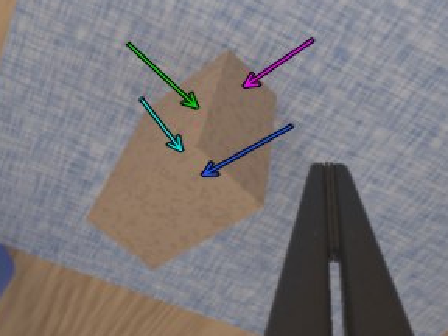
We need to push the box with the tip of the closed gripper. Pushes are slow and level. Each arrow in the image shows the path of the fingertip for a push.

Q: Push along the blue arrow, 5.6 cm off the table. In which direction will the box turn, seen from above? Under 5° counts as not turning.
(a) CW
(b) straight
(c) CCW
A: b
